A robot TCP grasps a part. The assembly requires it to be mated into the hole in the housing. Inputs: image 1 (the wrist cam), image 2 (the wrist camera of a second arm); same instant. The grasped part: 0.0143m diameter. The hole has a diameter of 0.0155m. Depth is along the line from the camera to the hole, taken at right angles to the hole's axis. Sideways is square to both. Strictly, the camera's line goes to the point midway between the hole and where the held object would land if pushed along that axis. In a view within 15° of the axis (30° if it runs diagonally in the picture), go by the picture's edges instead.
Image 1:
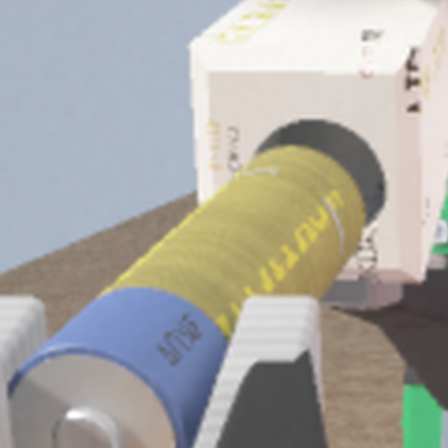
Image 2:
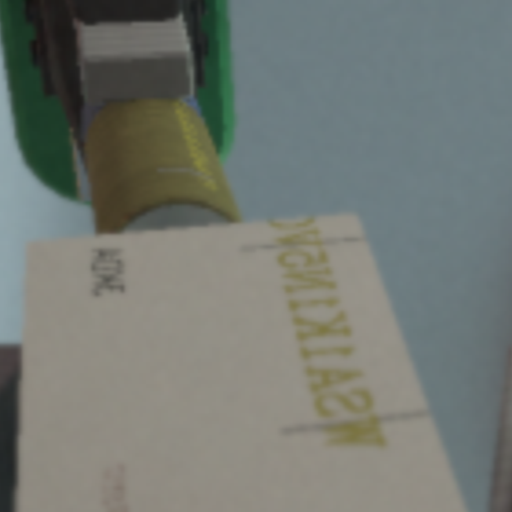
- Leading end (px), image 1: [299, 212]
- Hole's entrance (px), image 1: [316, 188]
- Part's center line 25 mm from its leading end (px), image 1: [213, 304]
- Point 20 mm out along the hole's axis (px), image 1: [283, 245]
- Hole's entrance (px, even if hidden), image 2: [182, 329]
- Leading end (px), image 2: [180, 269]
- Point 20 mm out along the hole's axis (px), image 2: [167, 224]
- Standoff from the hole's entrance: 11 mm
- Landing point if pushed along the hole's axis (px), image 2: [188, 329]
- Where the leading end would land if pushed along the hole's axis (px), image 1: [315, 183]
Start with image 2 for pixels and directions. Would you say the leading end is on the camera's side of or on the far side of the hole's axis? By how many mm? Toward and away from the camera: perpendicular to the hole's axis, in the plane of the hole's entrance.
0 mm
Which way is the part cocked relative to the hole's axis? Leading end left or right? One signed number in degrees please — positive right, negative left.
+2
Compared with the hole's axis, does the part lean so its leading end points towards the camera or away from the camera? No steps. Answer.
Towards
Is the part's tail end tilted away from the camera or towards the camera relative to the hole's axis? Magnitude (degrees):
8° away
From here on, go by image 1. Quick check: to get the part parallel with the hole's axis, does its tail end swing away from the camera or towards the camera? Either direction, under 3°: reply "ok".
Towards
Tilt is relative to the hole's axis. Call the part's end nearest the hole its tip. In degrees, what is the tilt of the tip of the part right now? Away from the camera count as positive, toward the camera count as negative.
-6°
